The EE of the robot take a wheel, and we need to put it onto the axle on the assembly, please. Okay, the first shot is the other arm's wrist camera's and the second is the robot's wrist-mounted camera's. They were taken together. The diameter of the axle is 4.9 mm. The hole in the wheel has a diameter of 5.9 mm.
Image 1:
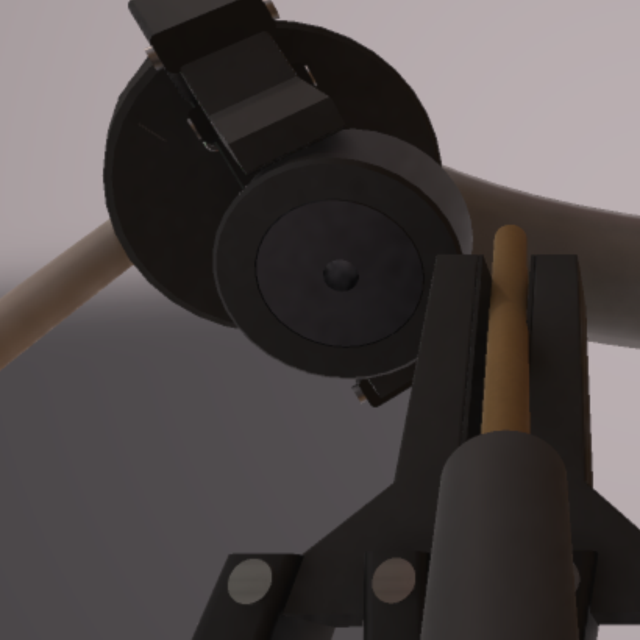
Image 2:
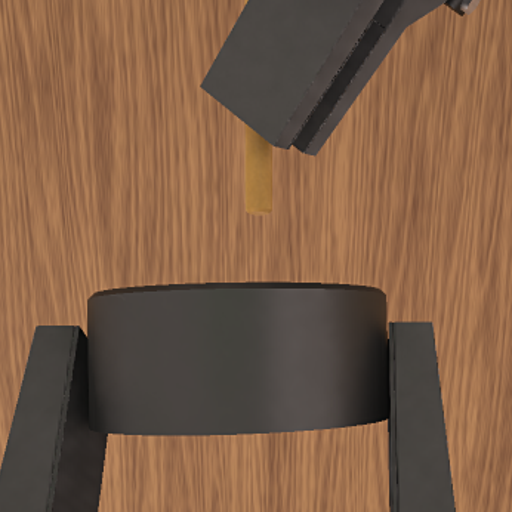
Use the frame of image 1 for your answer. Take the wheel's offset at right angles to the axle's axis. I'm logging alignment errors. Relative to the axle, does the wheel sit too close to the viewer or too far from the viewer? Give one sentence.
It sits too far from the viewer.
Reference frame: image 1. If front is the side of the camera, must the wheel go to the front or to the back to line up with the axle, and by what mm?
To the front, 20.9 mm.
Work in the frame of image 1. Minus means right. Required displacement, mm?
-24.4 mm
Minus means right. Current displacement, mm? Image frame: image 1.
24.4 mm
